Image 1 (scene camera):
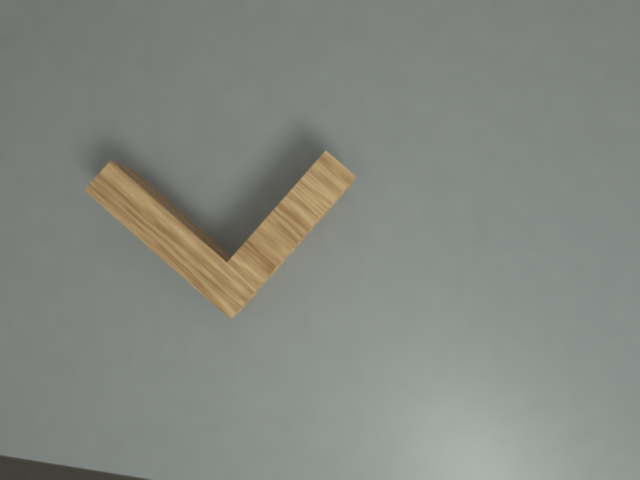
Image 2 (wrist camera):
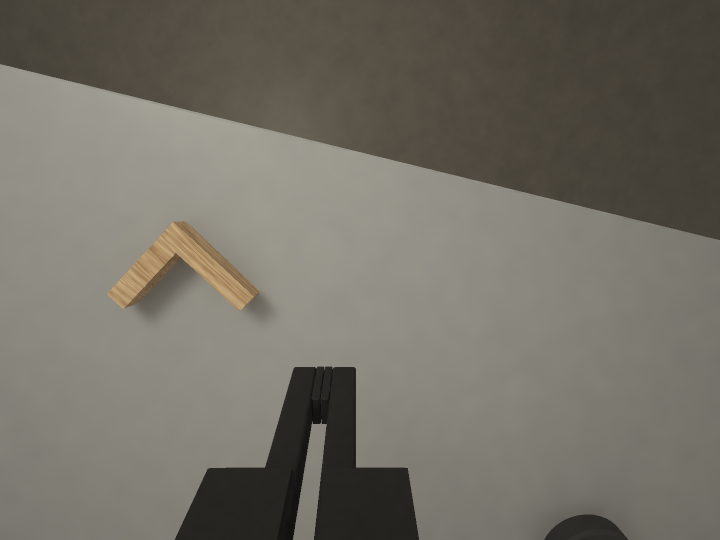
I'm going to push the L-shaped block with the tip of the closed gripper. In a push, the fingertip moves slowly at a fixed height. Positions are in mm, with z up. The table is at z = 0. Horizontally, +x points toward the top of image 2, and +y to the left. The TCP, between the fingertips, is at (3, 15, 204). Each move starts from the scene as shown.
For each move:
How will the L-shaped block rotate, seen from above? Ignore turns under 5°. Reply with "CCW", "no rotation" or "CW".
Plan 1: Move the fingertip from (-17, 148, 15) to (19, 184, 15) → CW
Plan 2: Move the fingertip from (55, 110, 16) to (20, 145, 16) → no rotation
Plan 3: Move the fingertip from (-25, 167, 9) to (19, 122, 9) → CCW
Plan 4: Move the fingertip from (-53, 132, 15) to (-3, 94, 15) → CCW
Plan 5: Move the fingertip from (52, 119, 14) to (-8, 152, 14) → CW
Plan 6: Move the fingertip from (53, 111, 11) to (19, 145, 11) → no rotation
